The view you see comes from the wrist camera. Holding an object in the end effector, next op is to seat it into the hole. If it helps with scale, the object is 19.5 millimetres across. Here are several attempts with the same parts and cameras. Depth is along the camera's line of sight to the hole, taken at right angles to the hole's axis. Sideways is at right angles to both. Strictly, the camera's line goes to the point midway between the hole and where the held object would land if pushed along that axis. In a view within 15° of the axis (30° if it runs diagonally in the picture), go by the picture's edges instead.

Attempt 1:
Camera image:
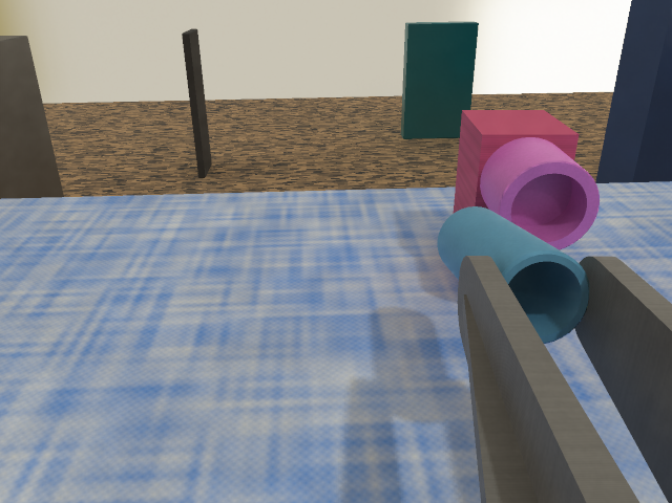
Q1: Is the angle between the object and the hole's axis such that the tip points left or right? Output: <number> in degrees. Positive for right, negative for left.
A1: -5
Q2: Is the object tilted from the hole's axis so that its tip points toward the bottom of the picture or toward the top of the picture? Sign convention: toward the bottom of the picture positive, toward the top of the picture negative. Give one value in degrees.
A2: +11
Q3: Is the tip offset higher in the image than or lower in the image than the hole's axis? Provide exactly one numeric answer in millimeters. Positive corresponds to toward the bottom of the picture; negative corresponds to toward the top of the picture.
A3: +3.1
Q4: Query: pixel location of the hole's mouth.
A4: [548, 209]
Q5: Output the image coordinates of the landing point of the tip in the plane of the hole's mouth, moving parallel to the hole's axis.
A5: [461, 217]

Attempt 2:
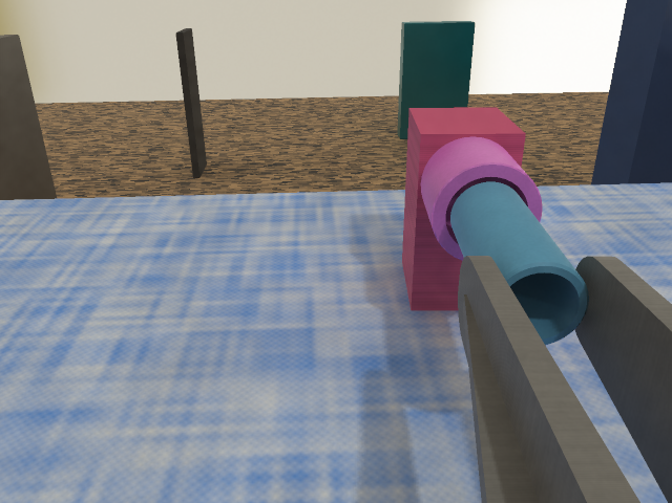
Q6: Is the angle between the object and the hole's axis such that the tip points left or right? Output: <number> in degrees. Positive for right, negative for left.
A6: 0
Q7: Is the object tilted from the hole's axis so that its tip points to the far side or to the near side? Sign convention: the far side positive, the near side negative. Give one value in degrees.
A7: 0
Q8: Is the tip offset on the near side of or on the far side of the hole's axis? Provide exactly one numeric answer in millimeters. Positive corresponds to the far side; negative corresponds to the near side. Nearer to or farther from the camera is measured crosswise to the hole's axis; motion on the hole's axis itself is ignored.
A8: 0.0
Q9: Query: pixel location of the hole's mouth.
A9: [486, 215]
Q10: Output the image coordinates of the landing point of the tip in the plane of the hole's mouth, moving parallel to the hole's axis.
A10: [486, 215]

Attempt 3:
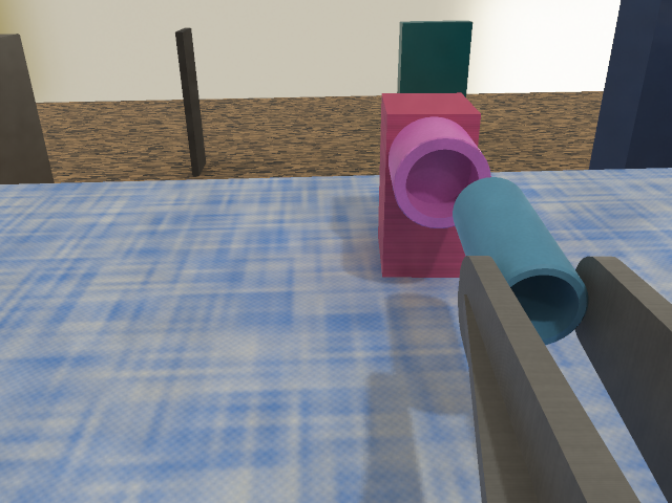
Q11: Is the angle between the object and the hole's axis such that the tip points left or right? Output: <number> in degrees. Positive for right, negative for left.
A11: +2
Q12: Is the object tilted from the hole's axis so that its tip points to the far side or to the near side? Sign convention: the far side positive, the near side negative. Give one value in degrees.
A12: -2
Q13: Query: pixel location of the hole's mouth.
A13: [442, 184]
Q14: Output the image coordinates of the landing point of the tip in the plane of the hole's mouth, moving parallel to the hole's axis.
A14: [473, 183]

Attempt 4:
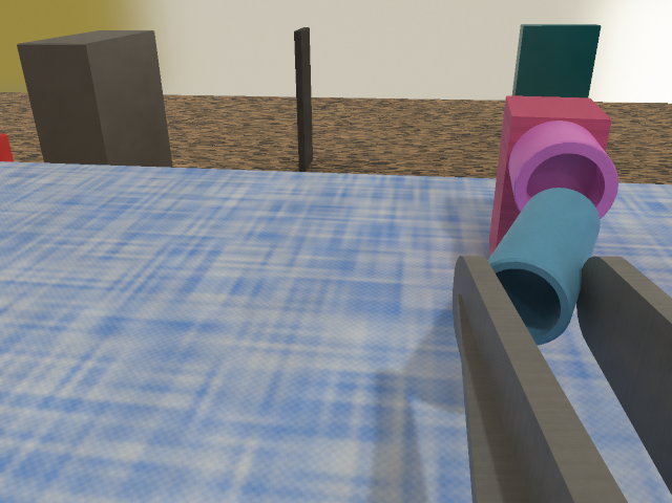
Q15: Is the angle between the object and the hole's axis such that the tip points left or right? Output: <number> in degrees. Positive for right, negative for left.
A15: +15
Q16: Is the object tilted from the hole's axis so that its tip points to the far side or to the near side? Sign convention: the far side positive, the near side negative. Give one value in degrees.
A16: +8
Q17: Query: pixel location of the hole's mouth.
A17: [565, 188]
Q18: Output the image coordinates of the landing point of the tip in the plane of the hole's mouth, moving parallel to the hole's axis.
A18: [547, 189]

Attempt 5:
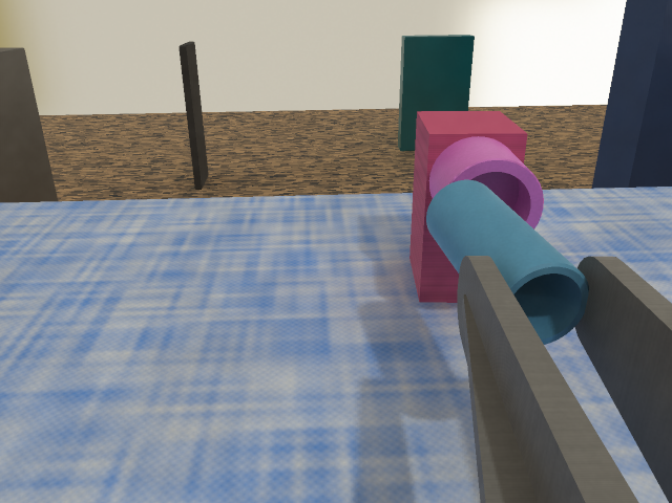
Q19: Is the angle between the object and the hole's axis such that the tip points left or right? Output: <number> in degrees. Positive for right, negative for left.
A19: -7
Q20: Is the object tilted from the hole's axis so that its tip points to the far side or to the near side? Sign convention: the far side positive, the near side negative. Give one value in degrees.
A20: -7
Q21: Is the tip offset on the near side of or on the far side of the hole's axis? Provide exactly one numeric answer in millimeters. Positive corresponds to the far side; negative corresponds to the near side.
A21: -8.4
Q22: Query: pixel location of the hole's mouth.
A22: [492, 208]
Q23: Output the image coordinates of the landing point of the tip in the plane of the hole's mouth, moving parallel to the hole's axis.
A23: [453, 198]

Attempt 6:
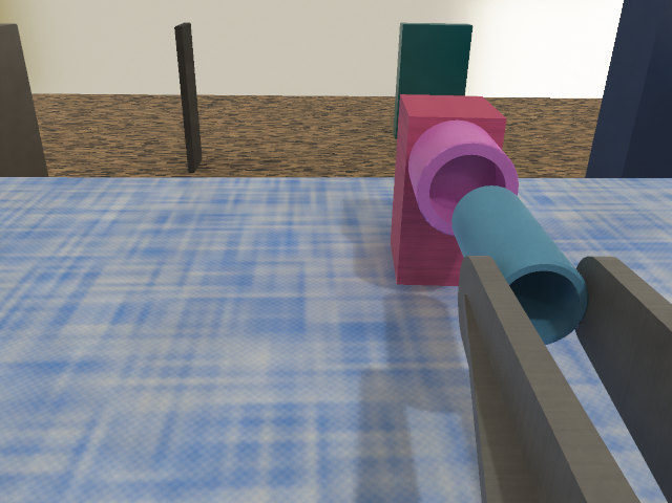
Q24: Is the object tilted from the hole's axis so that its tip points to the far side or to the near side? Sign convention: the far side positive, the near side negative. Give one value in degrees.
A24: +2
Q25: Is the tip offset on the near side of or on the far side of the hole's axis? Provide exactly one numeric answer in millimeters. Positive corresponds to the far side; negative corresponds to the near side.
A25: +4.0
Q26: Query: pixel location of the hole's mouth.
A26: [467, 191]
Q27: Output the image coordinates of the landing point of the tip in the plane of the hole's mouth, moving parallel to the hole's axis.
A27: [476, 200]

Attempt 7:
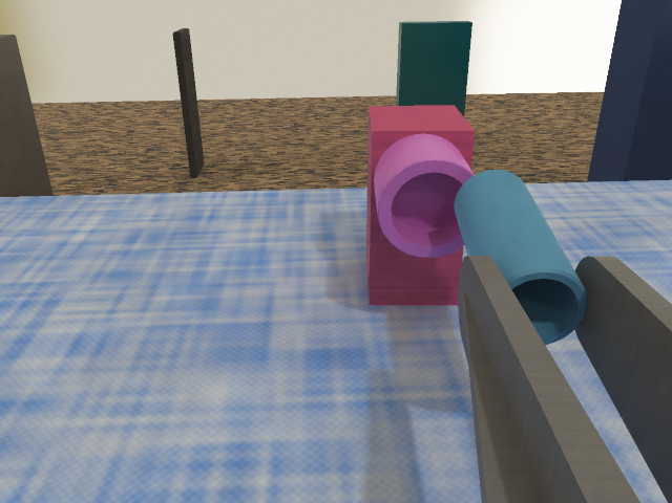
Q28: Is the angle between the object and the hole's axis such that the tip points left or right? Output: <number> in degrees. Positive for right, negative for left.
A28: +4
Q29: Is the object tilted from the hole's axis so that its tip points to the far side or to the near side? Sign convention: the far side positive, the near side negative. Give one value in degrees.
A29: -5
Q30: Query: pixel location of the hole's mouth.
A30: [431, 210]
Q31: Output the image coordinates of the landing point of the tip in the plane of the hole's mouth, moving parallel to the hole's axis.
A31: [488, 198]

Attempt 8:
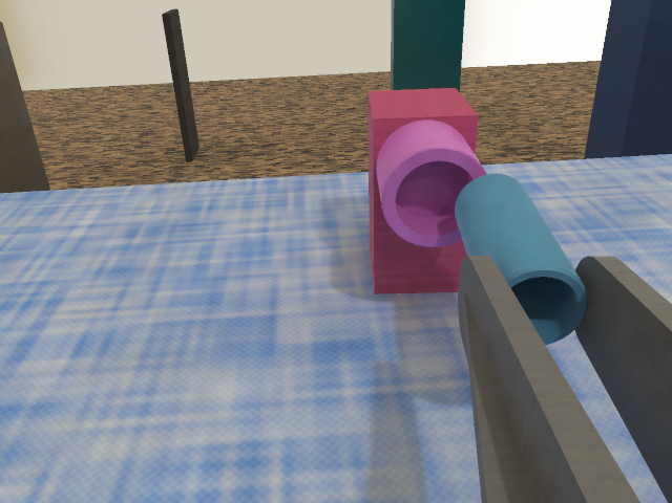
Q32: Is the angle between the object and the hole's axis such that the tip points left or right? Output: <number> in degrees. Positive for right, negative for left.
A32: +3
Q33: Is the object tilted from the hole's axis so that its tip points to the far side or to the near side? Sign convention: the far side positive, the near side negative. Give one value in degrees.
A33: 0
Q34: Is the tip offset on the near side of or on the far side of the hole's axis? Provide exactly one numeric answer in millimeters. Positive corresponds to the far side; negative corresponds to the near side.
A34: +8.0
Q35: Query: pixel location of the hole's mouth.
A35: [436, 199]
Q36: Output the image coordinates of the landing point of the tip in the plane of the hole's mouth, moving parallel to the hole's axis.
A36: [489, 204]
